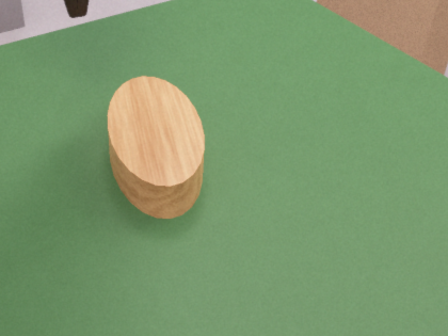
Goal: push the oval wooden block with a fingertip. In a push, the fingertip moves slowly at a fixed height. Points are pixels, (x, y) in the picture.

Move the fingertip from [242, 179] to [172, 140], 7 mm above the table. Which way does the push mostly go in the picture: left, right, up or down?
left

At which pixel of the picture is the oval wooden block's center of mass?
[154, 141]

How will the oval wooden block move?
It slides, and turns counterclockwise by about 15° (seen from above).
